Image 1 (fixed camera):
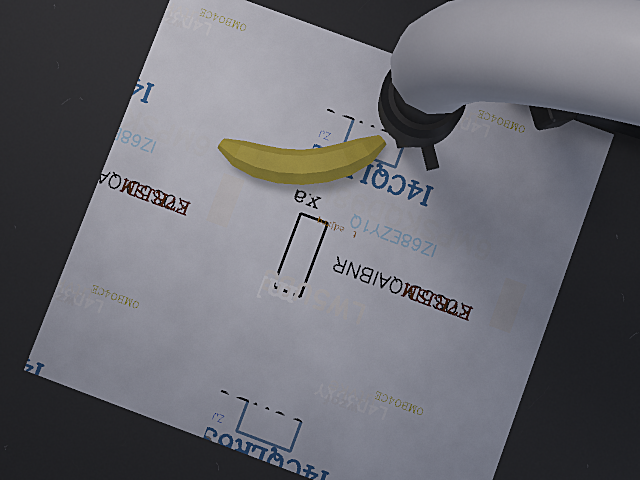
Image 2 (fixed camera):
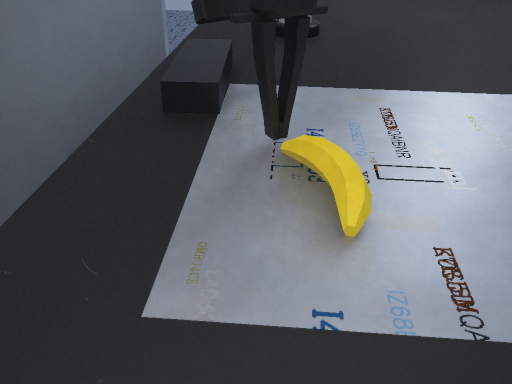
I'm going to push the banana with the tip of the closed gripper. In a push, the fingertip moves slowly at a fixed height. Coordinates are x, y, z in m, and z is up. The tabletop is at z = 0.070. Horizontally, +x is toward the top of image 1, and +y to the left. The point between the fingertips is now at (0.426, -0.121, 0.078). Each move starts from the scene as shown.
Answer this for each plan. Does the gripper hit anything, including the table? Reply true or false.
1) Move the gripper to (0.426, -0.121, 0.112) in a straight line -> false
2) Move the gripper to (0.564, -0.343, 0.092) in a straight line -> true
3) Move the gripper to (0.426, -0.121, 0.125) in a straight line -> false
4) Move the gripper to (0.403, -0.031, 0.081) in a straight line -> true
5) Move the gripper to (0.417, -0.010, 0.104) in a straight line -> true
